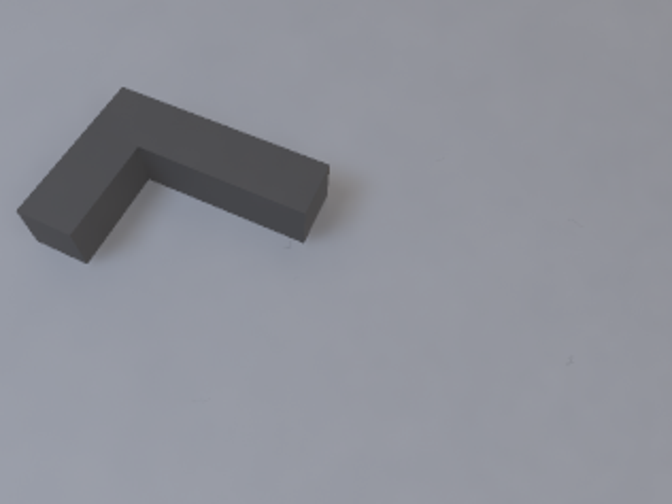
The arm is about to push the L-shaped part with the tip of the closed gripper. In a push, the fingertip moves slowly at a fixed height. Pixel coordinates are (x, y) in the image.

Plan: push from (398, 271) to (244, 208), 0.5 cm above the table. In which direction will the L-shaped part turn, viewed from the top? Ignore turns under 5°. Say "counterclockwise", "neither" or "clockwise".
neither
